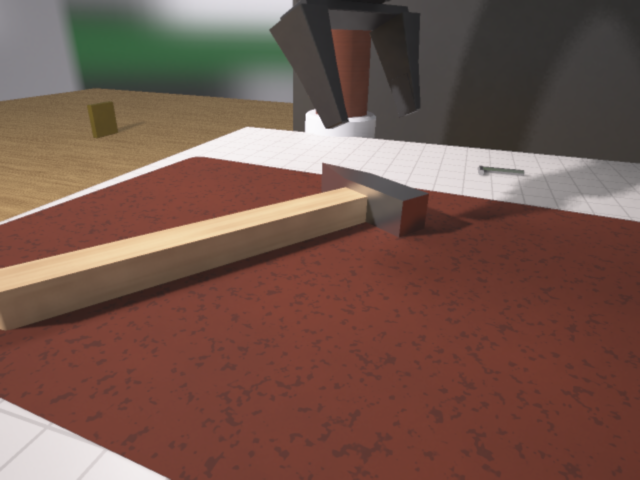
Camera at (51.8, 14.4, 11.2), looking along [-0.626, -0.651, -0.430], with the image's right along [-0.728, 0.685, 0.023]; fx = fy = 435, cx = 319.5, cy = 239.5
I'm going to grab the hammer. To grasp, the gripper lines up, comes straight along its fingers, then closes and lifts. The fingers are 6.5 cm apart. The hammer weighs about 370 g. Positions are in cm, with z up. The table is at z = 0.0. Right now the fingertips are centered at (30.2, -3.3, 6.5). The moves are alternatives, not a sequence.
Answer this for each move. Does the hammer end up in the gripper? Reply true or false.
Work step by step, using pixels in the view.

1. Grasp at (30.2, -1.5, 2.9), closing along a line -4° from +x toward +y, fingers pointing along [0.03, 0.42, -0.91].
Open fingertips: (356, 190) and (426, 172)
Their height above the table: 2.9 cm
Way in: clear.
Between the pads: nothing. They close 0.3 cm short of it.
Answer: false

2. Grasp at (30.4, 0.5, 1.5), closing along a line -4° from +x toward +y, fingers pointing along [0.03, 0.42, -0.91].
Open fingertips: (378, 224) and (447, 201)
Their height above the table: 1.5 cm
Way in: clear.
The fingers overlap it by 1.3 cm from their tips.
Width at the pads: 2.3 cm
Once gripped, the pads press on it head-on.
Weight: about 370 g
Center of mass: (356, 202)
The pads can hold that.
Answer: true

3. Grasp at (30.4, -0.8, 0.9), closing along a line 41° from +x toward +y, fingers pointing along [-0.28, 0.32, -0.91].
Open fingertips: (400, 236) and (394, 197)
Their height above the table: 0.9 cm
Way in: a finger hits the hammer at (375, 176).
Answer: false

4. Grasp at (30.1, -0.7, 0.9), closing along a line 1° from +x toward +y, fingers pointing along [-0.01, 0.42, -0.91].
Open fingertips: (368, 227) and (429, 201)
Their height above the table: 0.9 cm
Way in: clear.
The fingers overlap it by 1.9 cm from their tips.
Width at the pads: 2.5 cm
Once gripped, the pads press on it head-on.
Weight: about 370 g
Center of mass: (356, 202)
The pads can hold that.
Answer: true

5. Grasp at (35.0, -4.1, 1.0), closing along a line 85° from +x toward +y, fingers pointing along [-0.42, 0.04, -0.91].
Open fingertips: (280, 200) and (343, 233)
Their height above the table: 1.0 cm
Way in: clear.
The fingers overlap it by 1.2 cm from their tips.
Width at the pads: 2.1 cm
Once gripped, the pads press on it head-on.
Weight: about 370 g
Center of mass: (356, 202)
The pads can hold that.
Answer: true

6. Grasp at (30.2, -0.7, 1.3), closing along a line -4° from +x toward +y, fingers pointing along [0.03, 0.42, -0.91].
Open fingertips: (365, 220) and (434, 198)
Their height above the table: 1.3 cm
Way in: clear.
The fingers overlap it by 1.5 cm from their tips.
Width at the pads: 2.3 cm
Once gripped, the pads press on it head-on.
Weight: about 370 g
Center of mass: (356, 202)
The pads can hold that.
Answer: true
